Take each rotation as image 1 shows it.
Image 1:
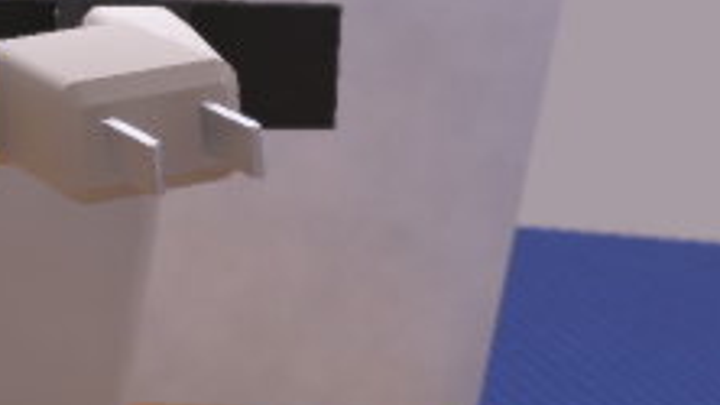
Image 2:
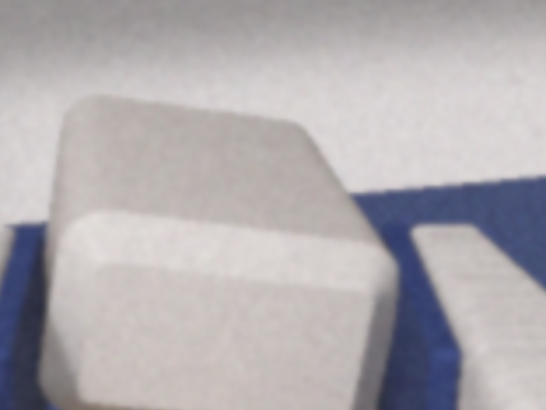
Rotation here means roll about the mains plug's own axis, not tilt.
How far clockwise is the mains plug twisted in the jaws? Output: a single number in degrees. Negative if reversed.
-9
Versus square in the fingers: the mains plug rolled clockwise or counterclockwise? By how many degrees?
9 degrees counterclockwise
